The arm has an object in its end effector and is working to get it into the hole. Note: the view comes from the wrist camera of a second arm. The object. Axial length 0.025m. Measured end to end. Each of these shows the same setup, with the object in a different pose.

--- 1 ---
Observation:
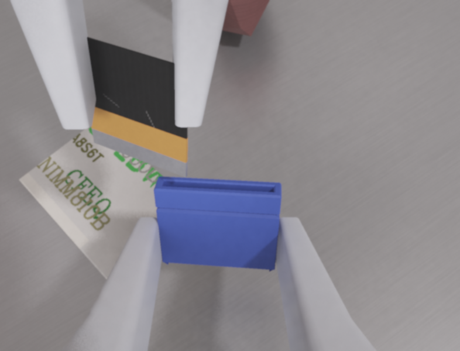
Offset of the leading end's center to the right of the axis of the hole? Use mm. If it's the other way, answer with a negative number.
-16.4
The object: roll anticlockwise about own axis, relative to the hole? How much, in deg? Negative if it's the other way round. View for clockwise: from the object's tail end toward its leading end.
-20
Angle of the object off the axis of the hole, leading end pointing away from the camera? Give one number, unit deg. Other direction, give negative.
7
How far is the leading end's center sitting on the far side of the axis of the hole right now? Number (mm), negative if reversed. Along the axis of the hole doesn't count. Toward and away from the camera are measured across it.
3.9
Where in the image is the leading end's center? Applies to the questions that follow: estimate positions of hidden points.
(139, 158)
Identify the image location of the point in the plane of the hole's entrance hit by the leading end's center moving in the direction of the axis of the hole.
(142, 180)

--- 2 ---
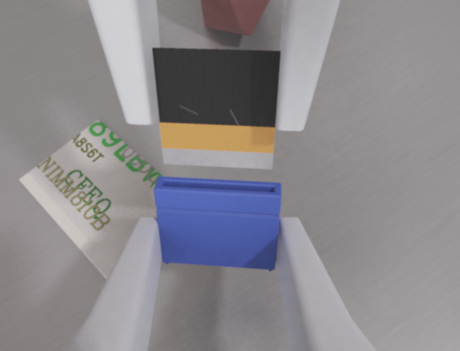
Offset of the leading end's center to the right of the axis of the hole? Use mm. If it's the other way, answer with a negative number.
0.0
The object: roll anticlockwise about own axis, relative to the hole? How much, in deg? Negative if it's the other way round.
0
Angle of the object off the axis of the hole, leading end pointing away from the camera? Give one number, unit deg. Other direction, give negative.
0
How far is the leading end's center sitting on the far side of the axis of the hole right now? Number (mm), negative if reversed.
0.0
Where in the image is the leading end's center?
(217, 165)
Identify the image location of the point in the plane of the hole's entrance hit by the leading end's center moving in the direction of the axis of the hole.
(217, 185)

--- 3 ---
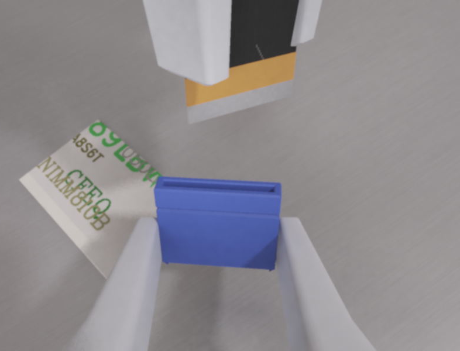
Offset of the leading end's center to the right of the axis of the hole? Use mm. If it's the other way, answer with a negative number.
4.9
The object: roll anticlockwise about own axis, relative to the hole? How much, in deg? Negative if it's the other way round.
30
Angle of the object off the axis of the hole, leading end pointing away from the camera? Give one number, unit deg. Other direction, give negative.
7
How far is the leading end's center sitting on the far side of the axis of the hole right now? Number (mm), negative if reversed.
3.5
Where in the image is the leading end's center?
(241, 108)
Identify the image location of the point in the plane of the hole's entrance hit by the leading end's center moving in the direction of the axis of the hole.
(240, 176)

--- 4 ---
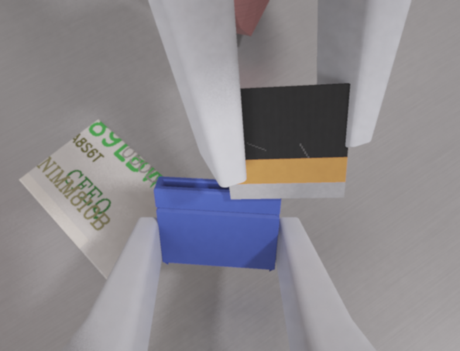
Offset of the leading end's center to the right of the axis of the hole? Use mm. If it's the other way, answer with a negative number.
14.6
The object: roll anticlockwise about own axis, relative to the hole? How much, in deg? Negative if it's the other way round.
0
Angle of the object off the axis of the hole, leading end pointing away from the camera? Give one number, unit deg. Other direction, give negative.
2
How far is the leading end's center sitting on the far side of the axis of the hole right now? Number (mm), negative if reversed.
-4.6
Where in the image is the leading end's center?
(286, 197)
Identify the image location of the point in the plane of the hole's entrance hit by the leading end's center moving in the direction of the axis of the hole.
(285, 201)
